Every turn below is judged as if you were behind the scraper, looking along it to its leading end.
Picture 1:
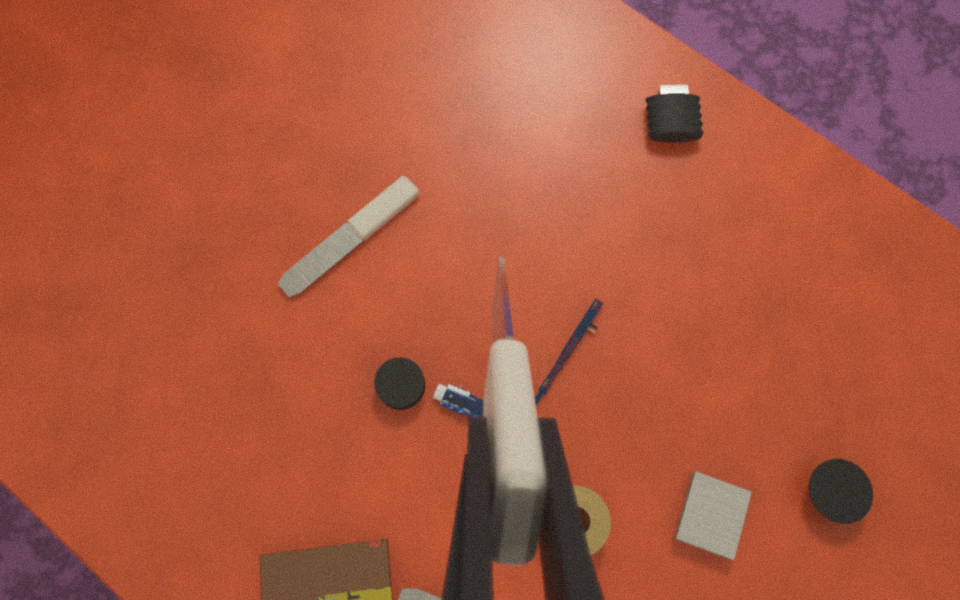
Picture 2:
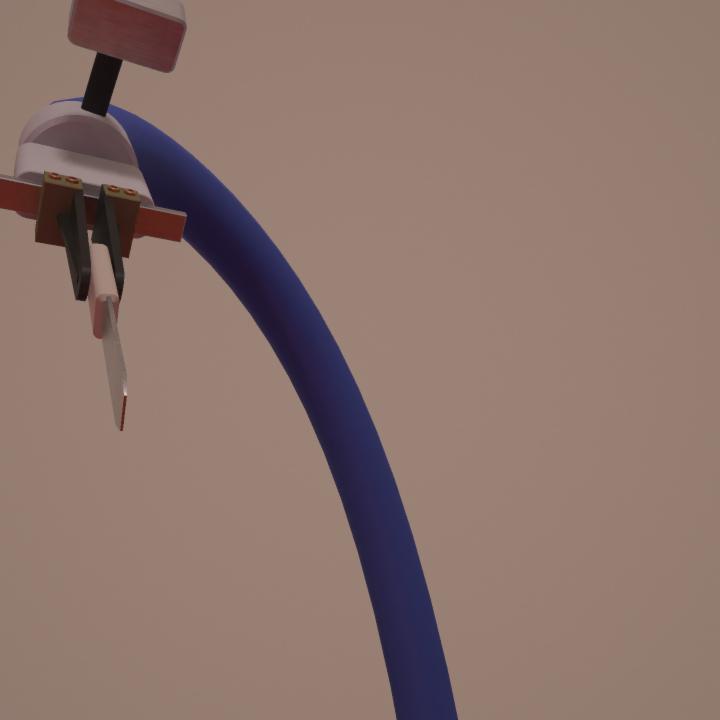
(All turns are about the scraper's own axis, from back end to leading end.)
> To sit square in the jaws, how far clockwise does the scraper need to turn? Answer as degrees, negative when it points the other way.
-5
